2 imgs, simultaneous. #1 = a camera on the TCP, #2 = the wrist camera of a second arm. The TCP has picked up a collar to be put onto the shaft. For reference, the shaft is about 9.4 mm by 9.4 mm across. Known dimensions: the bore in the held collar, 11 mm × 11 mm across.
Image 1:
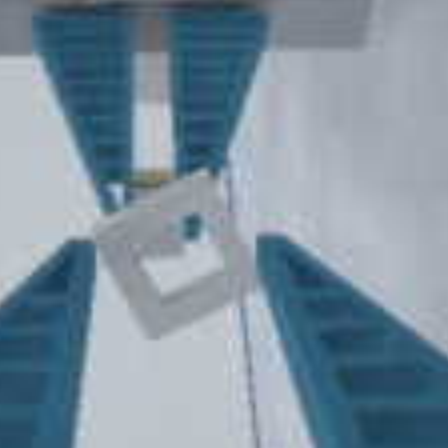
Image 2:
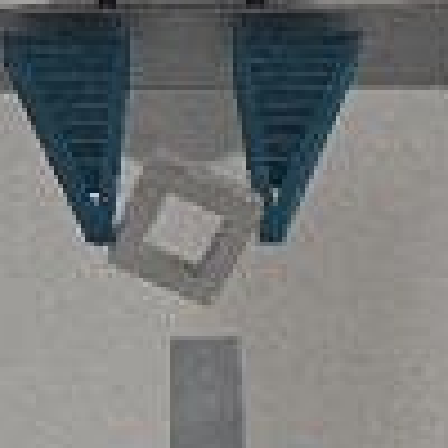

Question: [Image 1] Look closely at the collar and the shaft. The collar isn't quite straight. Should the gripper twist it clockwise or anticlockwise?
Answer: clockwise
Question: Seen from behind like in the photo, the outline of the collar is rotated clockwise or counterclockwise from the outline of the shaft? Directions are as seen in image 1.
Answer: counterclockwise
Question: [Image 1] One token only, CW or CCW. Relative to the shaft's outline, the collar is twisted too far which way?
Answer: CCW
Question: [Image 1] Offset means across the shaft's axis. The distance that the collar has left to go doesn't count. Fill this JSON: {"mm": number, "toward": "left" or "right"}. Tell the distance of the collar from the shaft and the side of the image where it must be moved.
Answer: {"mm": 2.5, "toward": "left"}
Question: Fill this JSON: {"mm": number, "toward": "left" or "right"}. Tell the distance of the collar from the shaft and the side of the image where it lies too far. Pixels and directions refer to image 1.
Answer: {"mm": 2.5, "toward": "right"}
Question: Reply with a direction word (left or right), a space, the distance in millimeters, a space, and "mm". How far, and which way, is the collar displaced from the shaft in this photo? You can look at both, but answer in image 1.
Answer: right 2.5 mm
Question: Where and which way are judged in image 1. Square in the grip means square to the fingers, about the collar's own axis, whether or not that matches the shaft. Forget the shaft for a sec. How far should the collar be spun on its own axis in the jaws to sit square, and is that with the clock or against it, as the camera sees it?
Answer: 26 degrees with the clock
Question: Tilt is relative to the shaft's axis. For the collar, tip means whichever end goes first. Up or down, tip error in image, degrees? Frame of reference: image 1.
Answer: Up 12°
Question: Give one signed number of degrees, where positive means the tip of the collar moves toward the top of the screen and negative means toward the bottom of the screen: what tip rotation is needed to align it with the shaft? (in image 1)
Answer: -12
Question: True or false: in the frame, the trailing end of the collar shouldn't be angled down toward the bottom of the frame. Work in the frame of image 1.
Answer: True
